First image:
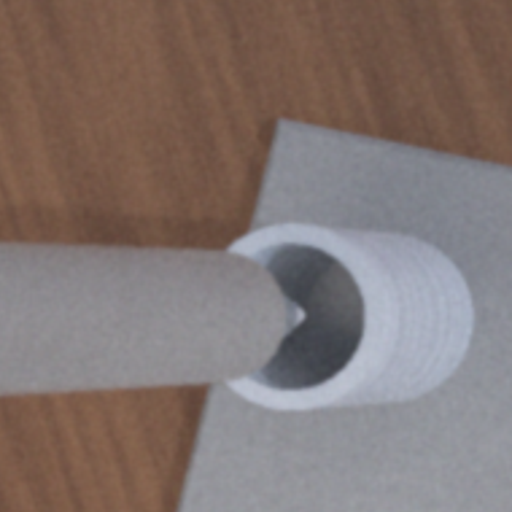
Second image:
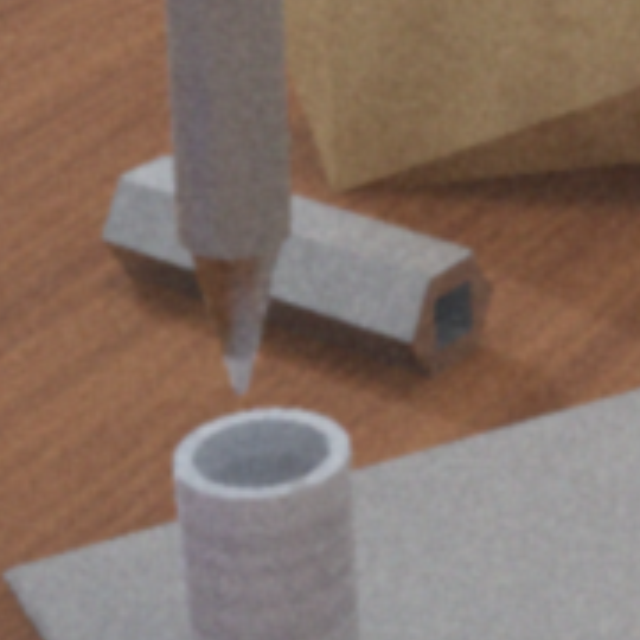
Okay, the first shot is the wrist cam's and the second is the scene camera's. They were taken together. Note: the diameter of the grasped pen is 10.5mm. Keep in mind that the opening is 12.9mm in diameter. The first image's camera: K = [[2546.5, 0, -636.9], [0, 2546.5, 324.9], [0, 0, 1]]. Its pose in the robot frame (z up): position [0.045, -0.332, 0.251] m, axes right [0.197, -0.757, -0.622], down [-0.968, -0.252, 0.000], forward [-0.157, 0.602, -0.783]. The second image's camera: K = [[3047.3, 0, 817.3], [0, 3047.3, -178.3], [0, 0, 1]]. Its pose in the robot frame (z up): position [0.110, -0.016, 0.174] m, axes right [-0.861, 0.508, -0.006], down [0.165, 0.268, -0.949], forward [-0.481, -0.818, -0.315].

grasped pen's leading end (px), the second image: (241, 391)
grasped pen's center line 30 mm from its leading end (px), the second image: (228, 98)
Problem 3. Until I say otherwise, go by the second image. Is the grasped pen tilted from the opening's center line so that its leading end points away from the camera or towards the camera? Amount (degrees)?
away, 1.6°
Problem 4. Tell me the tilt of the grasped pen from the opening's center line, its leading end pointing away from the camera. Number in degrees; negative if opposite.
+1.6
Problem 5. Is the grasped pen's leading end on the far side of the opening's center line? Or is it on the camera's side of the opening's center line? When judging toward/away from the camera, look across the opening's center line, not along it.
far side
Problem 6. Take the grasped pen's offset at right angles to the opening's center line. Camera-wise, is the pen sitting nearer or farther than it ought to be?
farther
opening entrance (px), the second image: (261, 452)
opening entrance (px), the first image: (289, 316)
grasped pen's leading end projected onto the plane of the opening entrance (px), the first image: (319, 315)
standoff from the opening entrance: 5.5 mm
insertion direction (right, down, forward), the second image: [0.01, 0.95, 0.31]
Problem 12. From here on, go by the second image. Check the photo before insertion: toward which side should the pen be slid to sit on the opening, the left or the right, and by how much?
The right, 1.5 mm
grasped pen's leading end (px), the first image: (298, 315)
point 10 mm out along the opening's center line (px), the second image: (254, 357)
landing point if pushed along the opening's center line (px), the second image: (244, 443)
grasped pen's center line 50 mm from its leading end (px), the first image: (29, 318)
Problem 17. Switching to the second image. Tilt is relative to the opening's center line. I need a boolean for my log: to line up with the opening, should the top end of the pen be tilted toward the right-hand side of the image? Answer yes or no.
no
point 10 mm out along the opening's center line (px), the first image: (249, 316)
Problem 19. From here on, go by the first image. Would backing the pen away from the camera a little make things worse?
No
